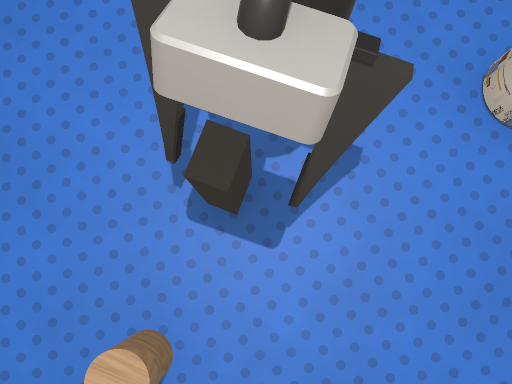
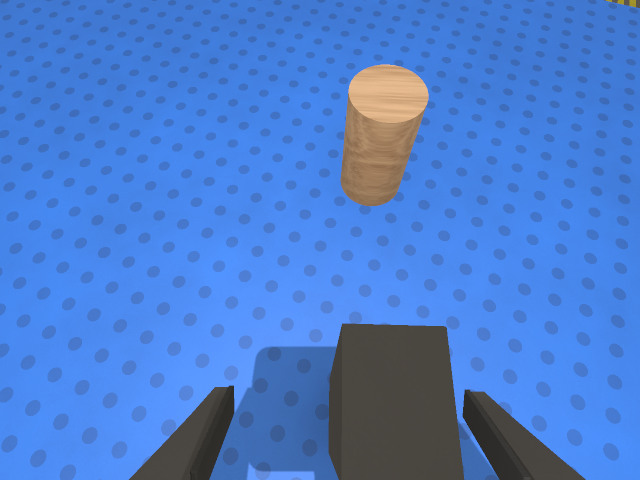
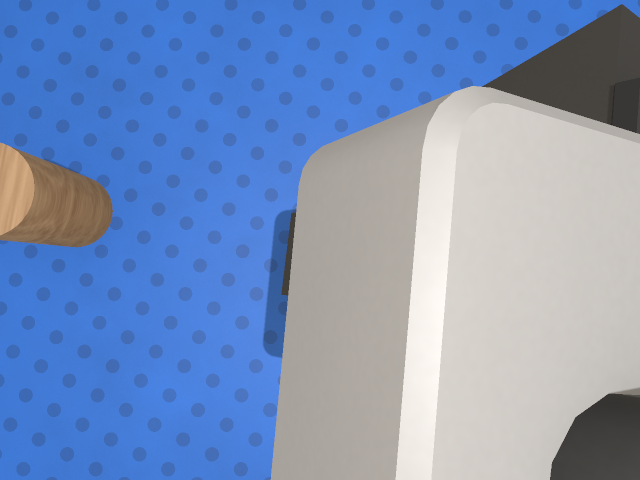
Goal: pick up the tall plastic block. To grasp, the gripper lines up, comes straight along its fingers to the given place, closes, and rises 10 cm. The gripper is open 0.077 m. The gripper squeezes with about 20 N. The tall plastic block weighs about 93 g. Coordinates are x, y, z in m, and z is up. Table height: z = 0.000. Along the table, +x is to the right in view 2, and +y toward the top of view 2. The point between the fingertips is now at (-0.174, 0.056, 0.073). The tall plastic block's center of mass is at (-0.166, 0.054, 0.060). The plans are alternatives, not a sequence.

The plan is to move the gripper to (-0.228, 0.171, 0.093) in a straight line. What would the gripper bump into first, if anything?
The tall plastic block

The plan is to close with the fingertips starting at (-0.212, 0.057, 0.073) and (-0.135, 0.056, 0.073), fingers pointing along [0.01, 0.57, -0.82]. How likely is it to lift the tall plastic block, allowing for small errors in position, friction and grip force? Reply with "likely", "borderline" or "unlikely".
likely

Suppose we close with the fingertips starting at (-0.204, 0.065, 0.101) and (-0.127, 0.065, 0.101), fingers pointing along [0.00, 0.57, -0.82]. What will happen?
It's held firmly, and lifts cleanly.

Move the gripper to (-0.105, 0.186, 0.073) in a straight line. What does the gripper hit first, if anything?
The cylinder

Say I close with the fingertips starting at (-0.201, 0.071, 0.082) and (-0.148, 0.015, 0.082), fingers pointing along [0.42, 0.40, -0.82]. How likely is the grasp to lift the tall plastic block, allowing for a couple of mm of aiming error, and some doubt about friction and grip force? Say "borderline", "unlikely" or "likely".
unlikely

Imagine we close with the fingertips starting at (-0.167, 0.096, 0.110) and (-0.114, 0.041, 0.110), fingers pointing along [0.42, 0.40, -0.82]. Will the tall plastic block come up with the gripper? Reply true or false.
false

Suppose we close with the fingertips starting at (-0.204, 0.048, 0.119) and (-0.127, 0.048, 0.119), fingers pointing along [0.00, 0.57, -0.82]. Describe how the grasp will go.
It's held firmly, and lifts cleanly.

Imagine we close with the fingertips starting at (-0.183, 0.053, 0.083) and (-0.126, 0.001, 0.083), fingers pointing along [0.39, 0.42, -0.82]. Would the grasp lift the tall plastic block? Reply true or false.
false

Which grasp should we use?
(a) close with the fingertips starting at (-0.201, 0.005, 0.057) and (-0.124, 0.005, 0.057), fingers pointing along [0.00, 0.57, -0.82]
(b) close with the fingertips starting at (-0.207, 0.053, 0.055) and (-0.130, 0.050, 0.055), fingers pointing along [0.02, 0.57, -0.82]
(b)

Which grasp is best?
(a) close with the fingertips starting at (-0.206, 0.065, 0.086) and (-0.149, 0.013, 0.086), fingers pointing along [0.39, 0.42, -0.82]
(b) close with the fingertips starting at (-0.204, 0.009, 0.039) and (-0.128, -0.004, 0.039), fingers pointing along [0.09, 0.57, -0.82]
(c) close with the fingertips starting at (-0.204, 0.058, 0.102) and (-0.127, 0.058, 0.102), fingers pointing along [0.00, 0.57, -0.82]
(c)
